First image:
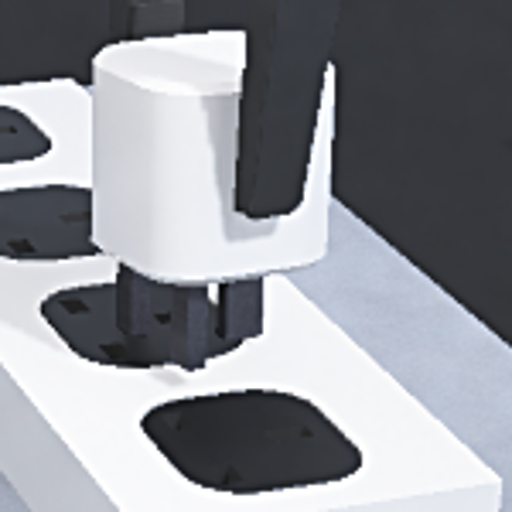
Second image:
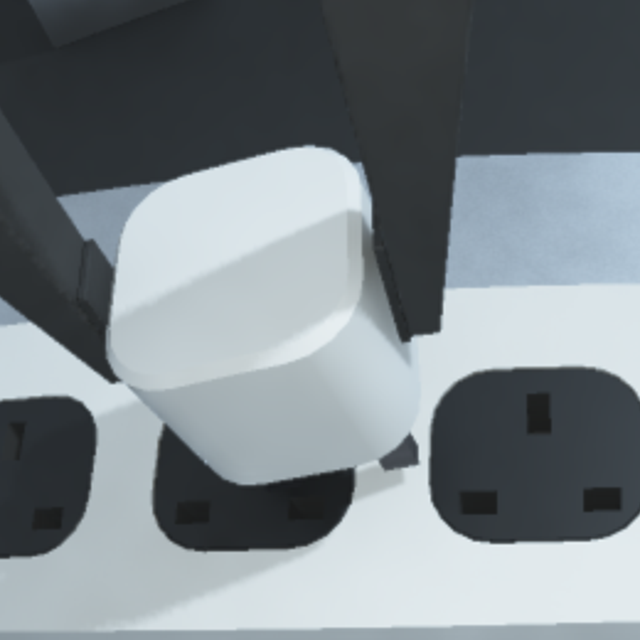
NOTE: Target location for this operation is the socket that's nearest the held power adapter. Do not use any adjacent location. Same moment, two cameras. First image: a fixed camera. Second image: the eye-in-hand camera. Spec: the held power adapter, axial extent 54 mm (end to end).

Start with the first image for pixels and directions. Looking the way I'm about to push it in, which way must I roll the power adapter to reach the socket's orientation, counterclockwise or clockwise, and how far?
Clockwise, 6°.

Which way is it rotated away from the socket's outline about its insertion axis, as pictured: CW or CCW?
CCW

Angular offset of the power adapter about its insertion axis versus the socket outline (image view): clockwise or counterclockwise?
counterclockwise

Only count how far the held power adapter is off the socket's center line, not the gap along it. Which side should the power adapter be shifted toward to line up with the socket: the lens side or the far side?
the far side

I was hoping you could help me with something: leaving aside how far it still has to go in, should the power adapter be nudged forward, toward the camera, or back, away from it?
back

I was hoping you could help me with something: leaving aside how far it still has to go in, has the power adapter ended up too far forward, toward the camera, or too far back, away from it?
forward

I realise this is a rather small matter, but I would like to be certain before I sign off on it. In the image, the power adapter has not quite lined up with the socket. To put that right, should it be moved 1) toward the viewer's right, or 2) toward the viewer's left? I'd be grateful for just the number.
2

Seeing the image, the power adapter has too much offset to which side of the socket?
The right

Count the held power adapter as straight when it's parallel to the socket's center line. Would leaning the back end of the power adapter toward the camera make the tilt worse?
No

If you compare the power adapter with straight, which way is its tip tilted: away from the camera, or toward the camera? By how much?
Toward the camera, 6 degrees

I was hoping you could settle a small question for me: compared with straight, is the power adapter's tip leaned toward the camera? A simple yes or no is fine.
Yes
